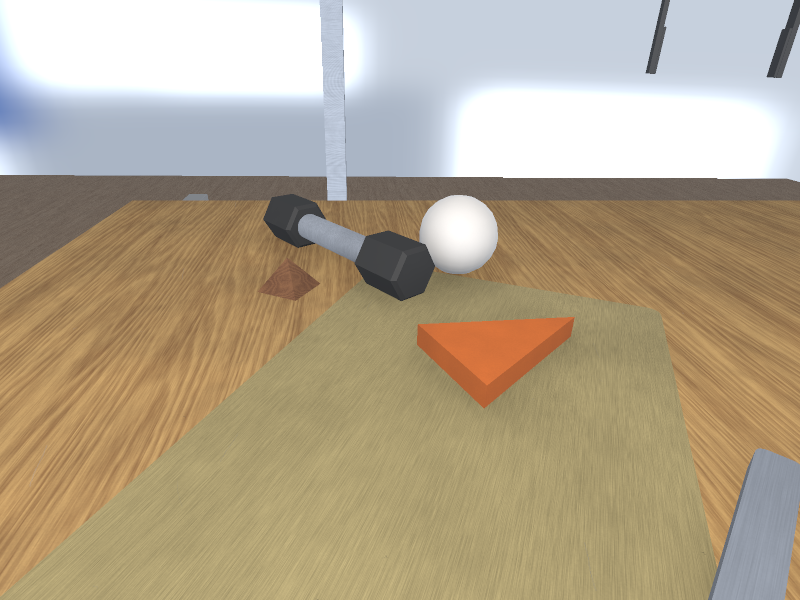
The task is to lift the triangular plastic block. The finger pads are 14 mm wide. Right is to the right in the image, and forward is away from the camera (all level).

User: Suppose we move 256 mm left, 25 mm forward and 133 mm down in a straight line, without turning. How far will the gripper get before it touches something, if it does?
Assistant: About 218 mm
